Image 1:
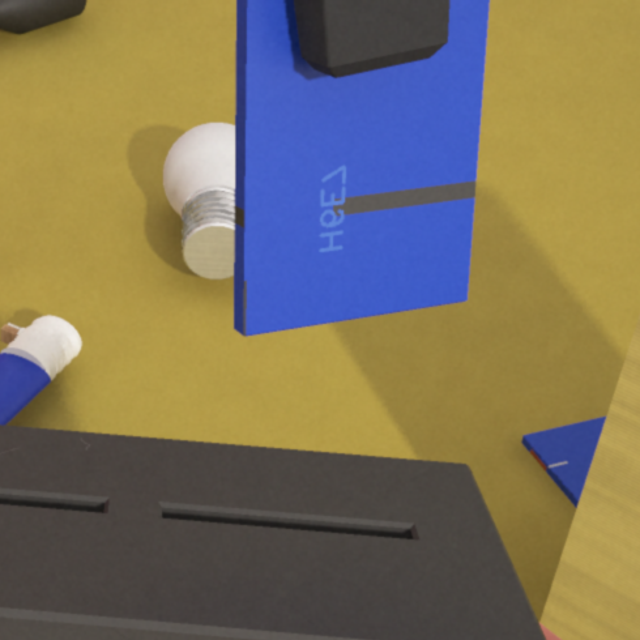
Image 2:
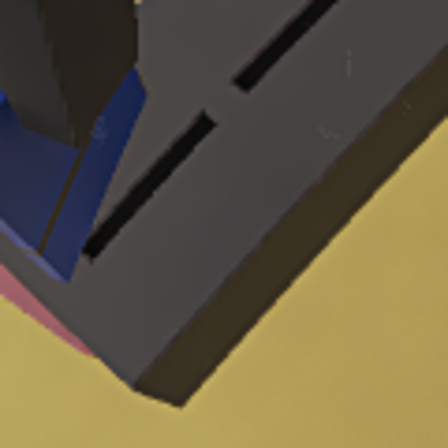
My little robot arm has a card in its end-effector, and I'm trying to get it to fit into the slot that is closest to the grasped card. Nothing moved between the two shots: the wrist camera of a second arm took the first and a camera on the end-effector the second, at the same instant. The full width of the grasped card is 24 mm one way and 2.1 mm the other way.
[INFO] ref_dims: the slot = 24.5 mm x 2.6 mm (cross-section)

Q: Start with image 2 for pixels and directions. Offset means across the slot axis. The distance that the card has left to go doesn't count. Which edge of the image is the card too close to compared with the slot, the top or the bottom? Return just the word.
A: bottom
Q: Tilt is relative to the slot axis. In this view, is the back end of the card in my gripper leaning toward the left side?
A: No
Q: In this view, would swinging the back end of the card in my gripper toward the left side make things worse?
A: No
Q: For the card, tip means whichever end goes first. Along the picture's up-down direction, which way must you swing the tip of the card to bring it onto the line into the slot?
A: Upward
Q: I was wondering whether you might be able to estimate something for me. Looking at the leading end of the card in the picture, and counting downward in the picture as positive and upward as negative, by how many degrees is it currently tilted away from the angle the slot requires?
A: +4°
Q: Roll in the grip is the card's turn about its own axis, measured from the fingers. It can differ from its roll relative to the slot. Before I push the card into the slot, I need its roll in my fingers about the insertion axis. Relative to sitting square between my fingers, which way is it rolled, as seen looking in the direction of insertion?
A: Counterclockwise
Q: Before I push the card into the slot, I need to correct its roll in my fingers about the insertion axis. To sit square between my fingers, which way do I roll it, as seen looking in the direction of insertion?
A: Clockwise
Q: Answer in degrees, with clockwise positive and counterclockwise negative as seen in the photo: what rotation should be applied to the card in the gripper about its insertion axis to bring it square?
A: +6°
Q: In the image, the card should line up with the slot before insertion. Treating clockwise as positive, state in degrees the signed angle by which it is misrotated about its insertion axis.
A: -23°
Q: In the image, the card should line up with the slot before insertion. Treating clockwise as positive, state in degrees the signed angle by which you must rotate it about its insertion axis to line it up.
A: +23°
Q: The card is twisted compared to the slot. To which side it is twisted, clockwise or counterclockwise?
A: Counterclockwise
